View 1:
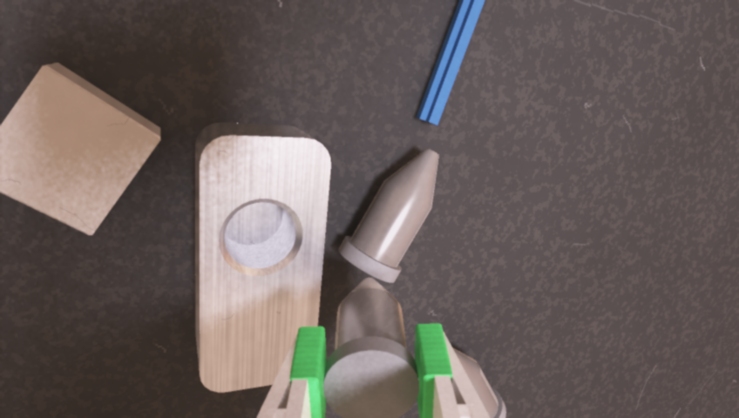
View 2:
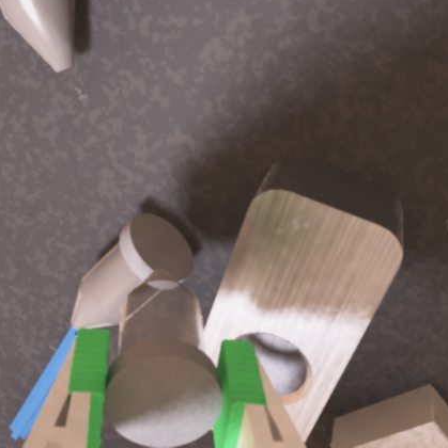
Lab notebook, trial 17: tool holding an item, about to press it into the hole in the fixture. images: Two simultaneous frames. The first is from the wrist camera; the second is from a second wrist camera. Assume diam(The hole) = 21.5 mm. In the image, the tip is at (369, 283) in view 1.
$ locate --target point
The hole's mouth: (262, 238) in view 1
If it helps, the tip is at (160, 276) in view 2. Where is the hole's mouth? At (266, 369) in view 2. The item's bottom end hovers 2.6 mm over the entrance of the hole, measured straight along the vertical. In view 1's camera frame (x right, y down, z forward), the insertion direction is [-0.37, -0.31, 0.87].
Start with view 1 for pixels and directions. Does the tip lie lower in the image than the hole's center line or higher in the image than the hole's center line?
lower

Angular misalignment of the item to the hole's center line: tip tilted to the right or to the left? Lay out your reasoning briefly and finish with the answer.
Tip at (369, 283)
30 mm back along its center line: (370, 342)
If it were straight, that would be at (408, 331)
The difference has a component of 36.1 px to the left
At about 3.35 px/mm, that's 36.1 / 3.35 = 10.8 mm
Its tail end leans asin(10.8 / 30) = 21° that way, so its tip points to the right
So: right

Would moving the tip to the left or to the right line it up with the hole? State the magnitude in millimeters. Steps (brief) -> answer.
Tip at (369, 283), hole at (262, 238)
Gap along the axis ≈ 2.6 mm
Pushed straight in, it lands at (366, 280)
Its miss has a component of 102.6 px to the right
Scale that way ≈ 3.05 px/mm
Offset = 102.6 / 3.05 = 33.6 mm
So: left, 33.6 mm

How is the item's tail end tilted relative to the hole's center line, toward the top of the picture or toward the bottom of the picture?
down
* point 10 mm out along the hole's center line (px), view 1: (268, 251)
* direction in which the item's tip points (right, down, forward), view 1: [-0.01, -0.40, 0.92]
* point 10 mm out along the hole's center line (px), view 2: (259, 394)
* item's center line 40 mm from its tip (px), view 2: (162, 377)
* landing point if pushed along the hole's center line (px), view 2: (163, 271)
